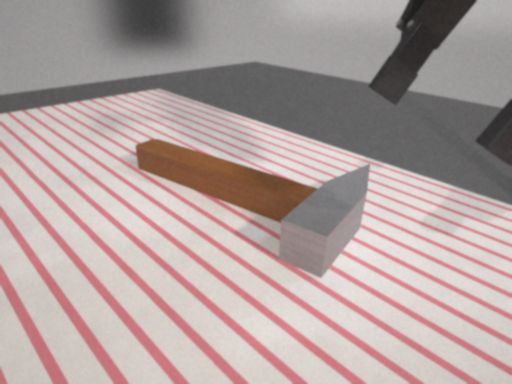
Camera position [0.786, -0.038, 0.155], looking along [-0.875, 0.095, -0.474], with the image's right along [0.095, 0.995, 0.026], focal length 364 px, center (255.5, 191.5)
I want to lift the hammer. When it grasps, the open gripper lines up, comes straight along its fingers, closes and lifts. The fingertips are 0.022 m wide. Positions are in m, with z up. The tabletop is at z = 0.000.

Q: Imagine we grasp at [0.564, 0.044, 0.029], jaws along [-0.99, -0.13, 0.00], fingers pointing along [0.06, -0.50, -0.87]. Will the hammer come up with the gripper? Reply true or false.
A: false
